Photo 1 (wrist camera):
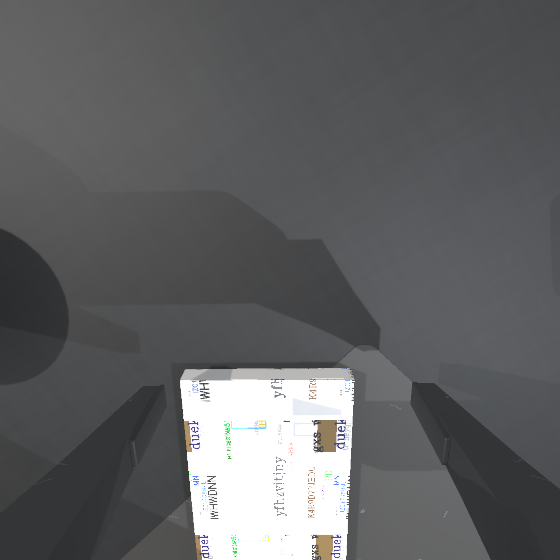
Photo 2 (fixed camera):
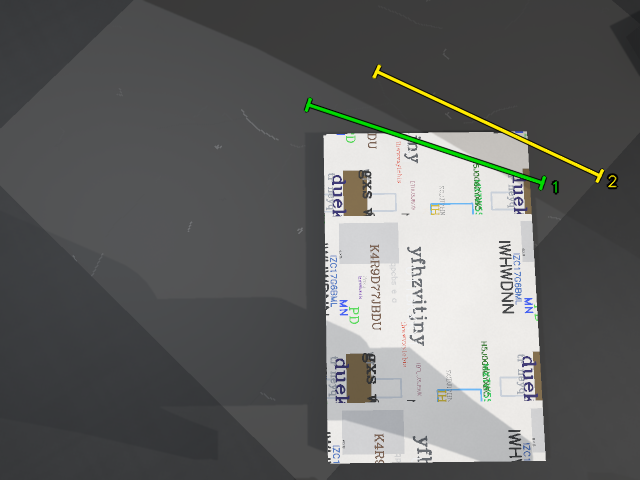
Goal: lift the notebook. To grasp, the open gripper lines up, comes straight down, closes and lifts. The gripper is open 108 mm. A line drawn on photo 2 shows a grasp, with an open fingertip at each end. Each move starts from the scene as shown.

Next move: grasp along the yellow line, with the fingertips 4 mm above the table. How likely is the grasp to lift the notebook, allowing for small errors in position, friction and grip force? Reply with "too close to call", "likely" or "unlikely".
unlikely

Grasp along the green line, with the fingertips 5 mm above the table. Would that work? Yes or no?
No
